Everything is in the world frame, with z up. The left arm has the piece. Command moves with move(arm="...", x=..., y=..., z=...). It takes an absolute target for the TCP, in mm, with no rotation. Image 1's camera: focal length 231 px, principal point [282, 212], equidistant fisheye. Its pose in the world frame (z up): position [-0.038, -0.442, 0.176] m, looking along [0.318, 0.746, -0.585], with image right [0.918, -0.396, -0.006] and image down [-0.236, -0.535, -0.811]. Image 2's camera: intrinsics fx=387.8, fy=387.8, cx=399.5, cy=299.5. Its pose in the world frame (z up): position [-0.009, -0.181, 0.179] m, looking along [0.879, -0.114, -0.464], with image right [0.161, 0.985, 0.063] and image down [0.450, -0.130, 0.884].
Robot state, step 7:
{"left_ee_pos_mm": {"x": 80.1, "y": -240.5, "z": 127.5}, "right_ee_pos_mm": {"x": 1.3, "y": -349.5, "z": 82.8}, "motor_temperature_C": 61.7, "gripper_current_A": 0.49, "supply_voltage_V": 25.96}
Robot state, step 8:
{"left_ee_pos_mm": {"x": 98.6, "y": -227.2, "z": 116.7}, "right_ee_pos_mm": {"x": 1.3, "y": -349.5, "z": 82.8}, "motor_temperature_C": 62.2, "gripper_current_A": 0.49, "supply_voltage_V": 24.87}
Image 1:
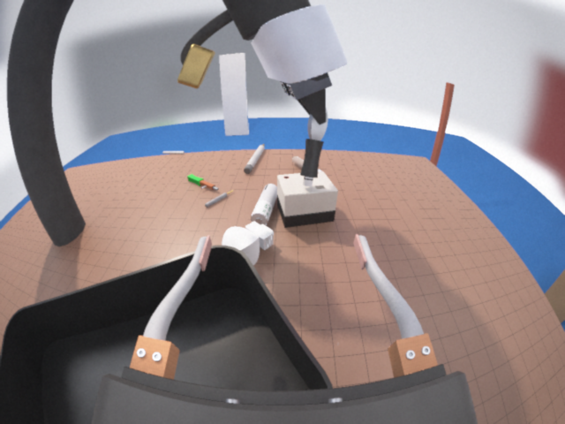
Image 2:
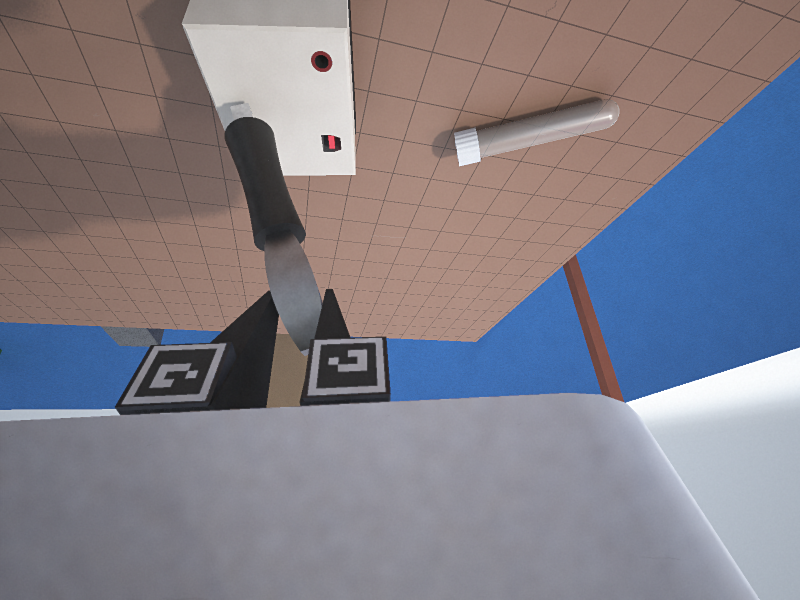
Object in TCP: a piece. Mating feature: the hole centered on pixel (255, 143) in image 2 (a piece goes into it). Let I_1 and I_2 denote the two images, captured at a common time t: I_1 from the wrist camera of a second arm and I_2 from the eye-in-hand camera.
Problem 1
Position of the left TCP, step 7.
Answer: {"x": 80.1, "y": -240.5, "z": 127.5}
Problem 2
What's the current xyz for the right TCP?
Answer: {"x": 1.3, "y": -349.5, "z": 82.8}
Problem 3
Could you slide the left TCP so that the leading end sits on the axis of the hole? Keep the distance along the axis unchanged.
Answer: move(arm="left", x=114.1, y=-230.7, z=116.7)
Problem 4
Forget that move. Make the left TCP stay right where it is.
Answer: move(arm="left", x=98.6, y=-227.2, z=116.7)
